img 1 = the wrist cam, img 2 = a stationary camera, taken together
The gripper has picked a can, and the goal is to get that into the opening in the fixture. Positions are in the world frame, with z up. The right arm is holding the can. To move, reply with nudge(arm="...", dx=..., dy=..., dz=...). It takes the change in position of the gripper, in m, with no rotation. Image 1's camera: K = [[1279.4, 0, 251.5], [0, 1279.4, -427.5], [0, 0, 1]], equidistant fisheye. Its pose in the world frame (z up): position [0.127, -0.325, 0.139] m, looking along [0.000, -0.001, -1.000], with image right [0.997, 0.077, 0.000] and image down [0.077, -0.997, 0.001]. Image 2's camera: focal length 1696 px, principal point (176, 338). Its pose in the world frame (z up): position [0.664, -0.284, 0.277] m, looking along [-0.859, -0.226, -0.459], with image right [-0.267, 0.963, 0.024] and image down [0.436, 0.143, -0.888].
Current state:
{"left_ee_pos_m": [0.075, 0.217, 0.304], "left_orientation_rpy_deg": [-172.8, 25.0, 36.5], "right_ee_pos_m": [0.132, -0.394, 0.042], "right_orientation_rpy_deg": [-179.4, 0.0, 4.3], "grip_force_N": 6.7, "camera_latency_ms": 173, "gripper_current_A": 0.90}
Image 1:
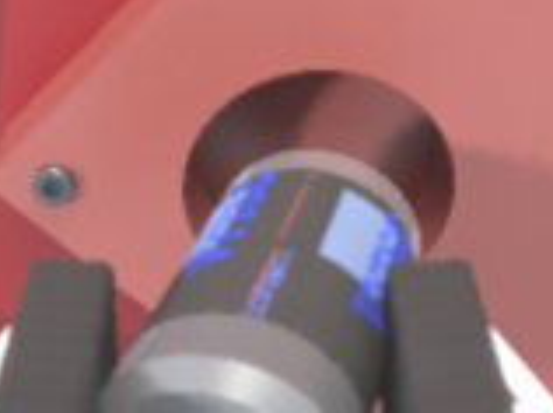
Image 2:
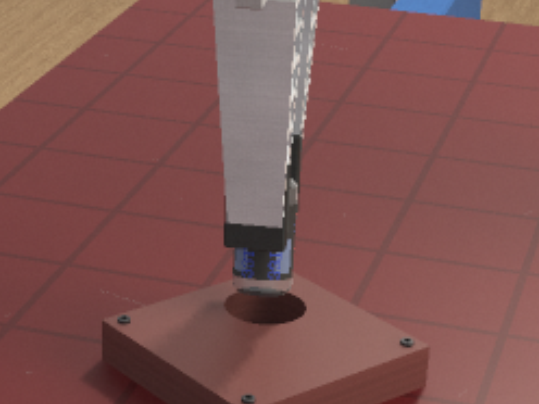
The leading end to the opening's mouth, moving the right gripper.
nudge(arm="right", dx=0.000, dy=0.002, dz=-0.005)
